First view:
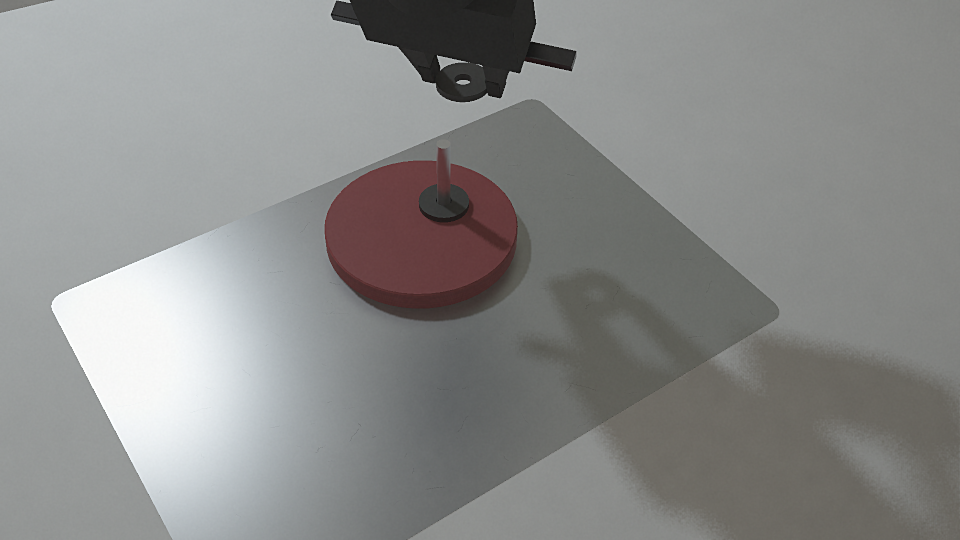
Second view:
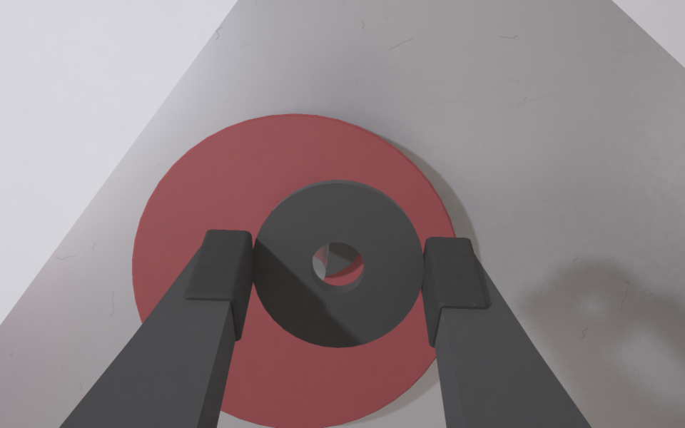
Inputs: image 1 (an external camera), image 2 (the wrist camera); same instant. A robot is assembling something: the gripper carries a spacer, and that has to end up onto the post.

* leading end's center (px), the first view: (463, 85)
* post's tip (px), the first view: (443, 143)
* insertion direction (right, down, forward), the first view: [-0.02, 0.68, 0.73]
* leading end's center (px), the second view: (338, 261)
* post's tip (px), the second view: (309, 271)
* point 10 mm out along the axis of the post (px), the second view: (306, 283)
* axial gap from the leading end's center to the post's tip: 35 mm
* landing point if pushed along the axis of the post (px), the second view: (340, 223)
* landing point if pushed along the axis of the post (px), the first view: (462, 133)
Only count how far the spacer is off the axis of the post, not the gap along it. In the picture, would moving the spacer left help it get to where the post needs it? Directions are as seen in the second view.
Yes
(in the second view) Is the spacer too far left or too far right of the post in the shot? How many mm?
Right, 8 mm
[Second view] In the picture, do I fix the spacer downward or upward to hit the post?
Fix it downward in the picture.
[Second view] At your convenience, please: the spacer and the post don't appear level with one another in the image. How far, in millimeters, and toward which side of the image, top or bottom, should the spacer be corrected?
Toward the bottom, 13 mm
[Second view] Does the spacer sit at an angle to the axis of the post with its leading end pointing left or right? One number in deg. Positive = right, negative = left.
1
